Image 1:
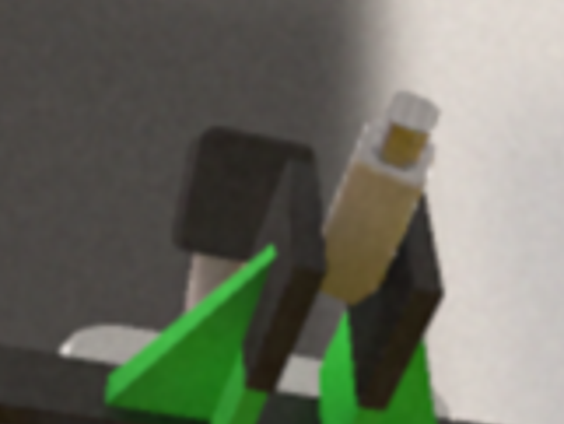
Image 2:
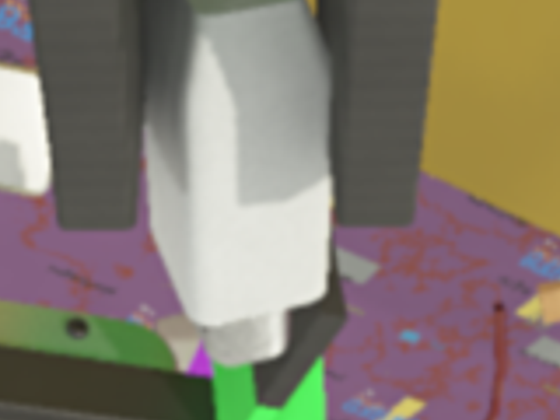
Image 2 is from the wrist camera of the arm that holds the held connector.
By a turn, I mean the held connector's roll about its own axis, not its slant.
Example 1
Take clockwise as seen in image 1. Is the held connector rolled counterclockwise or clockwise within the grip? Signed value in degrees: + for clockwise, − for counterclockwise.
18
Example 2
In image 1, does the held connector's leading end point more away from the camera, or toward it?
toward
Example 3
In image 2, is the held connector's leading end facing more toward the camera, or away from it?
away
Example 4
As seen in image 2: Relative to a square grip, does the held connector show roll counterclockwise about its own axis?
yes
